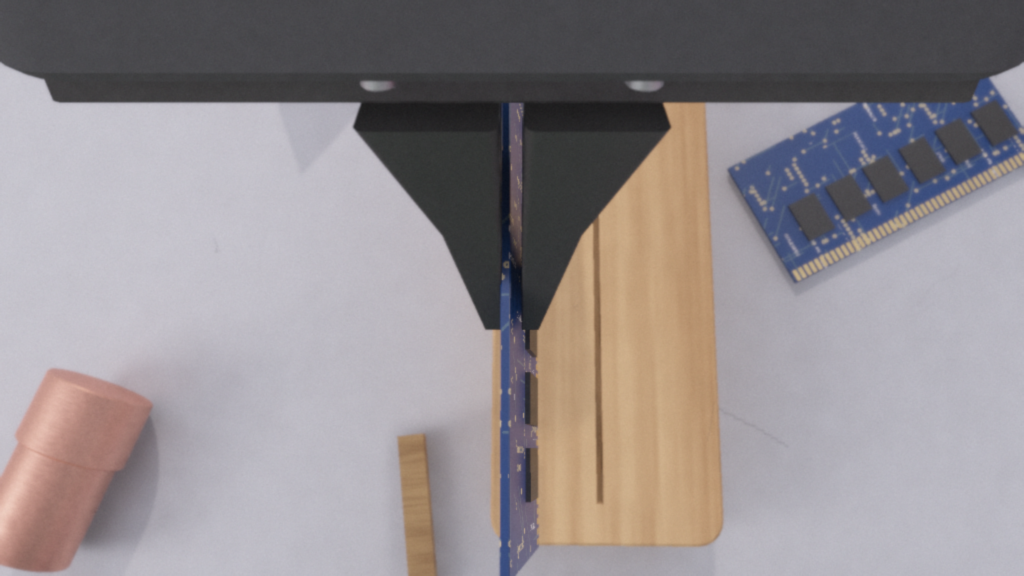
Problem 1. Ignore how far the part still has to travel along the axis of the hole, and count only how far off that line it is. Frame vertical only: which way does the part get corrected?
Toward the top
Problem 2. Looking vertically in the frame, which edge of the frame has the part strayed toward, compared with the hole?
The bottom edge
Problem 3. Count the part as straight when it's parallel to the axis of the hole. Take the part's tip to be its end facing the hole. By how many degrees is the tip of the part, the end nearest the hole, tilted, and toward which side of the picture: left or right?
6° to the right
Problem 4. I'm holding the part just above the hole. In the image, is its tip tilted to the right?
Yes
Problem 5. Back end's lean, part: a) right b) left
b
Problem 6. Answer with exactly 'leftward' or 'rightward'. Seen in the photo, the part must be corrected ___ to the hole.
rightward
